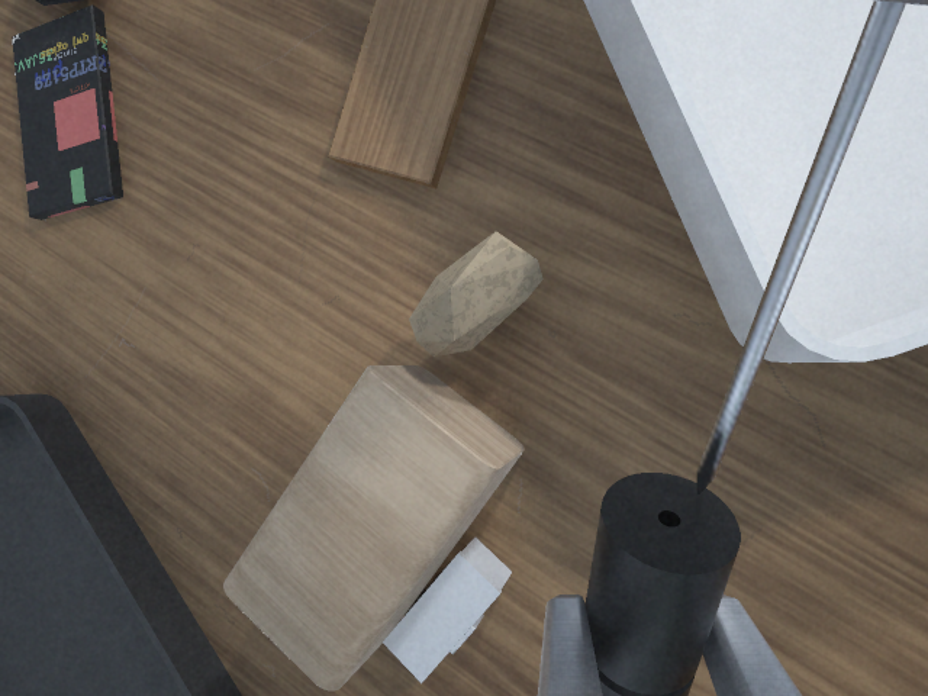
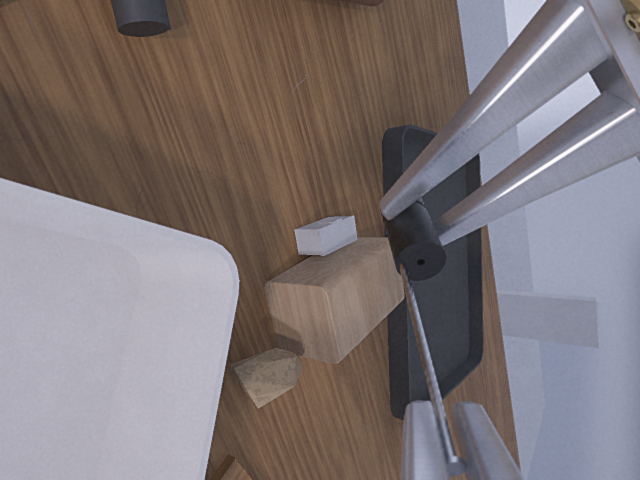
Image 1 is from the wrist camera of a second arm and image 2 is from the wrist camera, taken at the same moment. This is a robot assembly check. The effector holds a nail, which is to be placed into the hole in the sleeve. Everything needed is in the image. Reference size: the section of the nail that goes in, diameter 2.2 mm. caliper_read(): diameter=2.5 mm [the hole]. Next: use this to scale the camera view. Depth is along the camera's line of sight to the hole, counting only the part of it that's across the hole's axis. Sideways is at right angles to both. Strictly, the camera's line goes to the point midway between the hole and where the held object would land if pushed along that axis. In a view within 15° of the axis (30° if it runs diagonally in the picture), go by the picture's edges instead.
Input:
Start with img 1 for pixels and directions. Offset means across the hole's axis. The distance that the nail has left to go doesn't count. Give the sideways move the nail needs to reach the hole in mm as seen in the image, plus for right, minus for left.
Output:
-2 mm

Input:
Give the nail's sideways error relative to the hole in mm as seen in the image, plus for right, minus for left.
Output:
+2 mm

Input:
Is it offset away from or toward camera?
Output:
Away

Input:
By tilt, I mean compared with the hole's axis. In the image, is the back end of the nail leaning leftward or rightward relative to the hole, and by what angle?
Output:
Rightward, 4°

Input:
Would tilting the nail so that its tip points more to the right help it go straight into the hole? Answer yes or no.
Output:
yes

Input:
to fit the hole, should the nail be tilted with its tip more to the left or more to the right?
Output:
right
